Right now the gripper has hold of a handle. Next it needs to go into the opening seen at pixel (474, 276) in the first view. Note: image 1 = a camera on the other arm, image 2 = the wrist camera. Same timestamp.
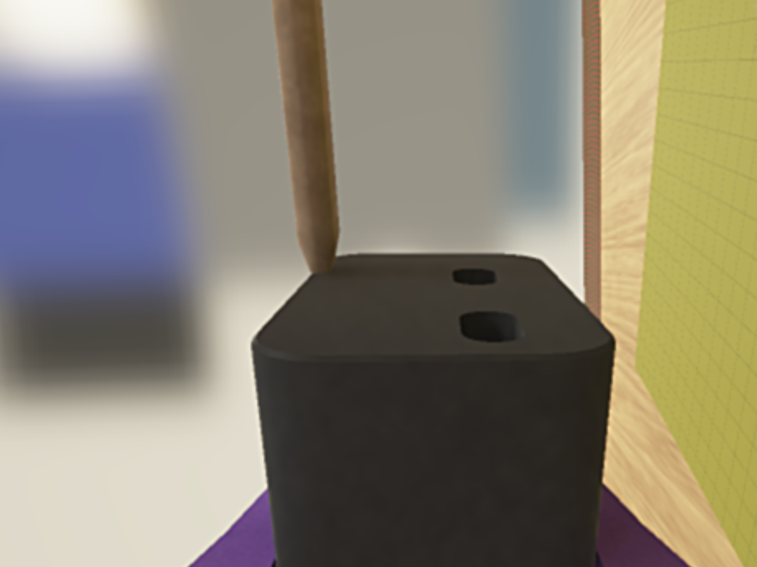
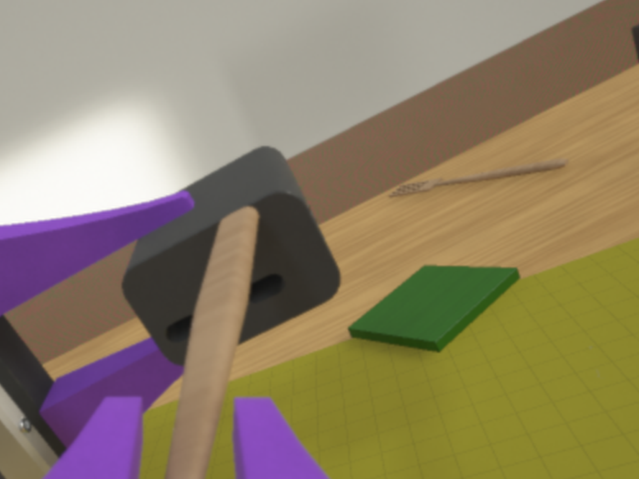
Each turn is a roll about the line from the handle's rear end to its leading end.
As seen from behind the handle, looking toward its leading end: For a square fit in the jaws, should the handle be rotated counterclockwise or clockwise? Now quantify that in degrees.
Clockwise, 32°
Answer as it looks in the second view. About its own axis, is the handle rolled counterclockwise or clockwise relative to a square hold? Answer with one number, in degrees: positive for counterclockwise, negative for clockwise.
32
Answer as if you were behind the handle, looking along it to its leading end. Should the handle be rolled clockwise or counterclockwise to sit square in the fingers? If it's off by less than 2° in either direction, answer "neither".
Clockwise
